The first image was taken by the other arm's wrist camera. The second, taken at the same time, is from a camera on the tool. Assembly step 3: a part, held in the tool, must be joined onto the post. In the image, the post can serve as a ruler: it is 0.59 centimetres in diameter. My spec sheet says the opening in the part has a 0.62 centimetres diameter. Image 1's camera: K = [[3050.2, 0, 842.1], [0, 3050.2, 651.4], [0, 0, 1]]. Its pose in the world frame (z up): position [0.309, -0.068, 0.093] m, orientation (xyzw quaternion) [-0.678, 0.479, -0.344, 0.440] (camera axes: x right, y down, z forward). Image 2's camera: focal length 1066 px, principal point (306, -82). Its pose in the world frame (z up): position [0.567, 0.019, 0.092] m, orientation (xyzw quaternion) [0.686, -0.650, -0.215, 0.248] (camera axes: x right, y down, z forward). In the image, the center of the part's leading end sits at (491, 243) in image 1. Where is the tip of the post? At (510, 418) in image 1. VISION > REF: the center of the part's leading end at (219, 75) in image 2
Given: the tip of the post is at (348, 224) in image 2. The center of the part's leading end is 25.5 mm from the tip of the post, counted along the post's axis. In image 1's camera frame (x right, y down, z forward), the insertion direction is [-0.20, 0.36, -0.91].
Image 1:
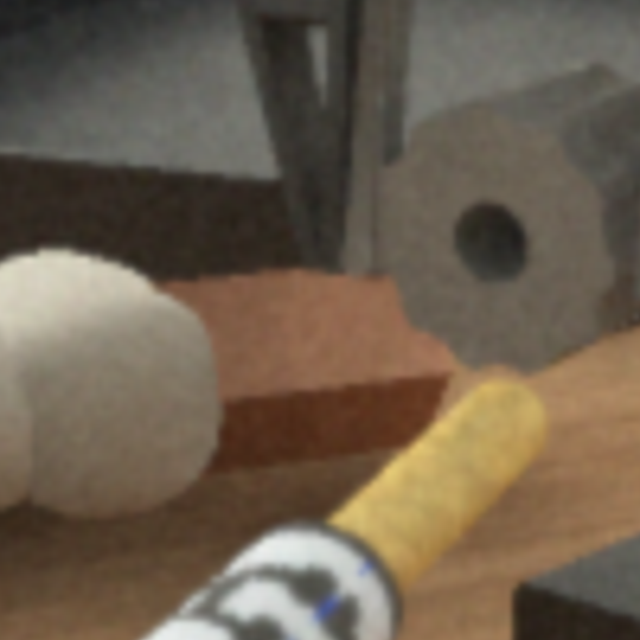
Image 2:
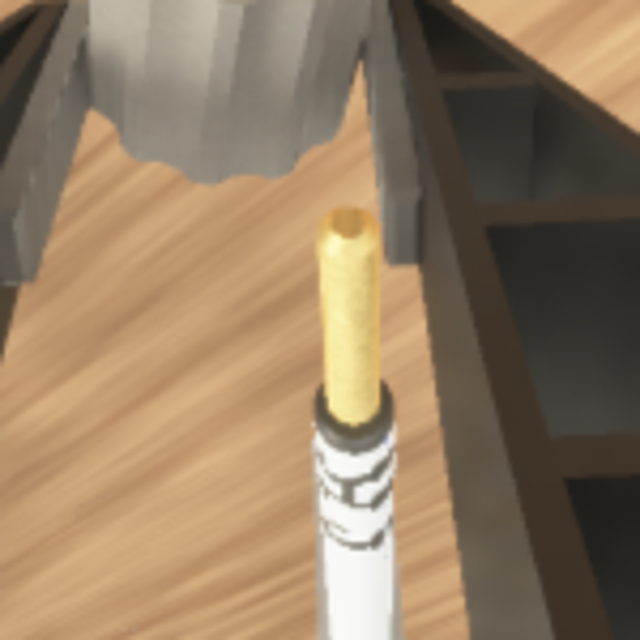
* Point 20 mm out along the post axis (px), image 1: (596, 336)
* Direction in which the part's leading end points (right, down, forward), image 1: [-0.39, 0.35, -0.85]
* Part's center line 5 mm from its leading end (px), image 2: (226, 29)
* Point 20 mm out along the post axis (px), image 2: (343, 76)
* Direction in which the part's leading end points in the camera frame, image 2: [-0.15, 0.76, 0.63]
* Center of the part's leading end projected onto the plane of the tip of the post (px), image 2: (246, 270)
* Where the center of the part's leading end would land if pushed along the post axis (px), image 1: (370, 337)

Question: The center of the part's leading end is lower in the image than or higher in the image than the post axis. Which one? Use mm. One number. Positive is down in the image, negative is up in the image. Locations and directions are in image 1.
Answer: -5

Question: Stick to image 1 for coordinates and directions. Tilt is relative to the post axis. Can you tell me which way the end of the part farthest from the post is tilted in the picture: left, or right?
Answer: Right

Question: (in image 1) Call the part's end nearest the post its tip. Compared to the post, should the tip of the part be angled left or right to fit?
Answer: Right.
